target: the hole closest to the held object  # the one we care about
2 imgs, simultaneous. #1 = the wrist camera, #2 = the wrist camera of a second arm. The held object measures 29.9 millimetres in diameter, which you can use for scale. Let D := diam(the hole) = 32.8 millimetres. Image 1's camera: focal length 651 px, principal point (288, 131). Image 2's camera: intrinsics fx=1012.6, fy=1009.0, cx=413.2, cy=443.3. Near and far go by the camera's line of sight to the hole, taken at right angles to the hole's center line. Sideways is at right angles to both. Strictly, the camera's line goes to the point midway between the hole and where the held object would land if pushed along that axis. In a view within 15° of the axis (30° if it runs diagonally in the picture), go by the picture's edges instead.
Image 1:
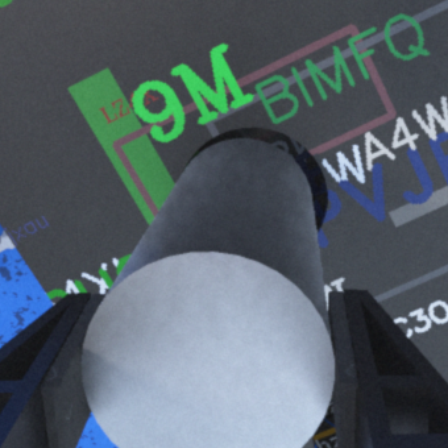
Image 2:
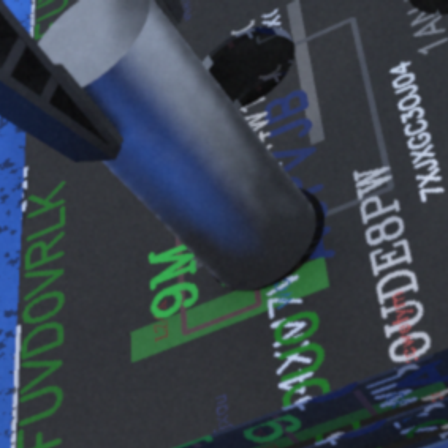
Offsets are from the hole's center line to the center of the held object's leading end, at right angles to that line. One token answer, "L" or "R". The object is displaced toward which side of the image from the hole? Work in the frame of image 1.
L
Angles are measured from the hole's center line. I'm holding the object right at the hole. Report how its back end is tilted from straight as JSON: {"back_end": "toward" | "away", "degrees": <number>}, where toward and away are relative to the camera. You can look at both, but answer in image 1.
{"back_end": "toward", "degrees": 4.4}
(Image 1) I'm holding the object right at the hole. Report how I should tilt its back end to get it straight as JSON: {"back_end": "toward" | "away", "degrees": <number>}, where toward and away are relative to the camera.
{"back_end": "away", "degrees": 4.4}
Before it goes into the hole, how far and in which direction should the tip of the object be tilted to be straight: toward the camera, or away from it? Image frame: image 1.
4.4° toward the camera
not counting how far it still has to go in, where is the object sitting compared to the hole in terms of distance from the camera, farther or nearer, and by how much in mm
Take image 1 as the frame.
farther, 1 mm
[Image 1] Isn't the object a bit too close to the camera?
No
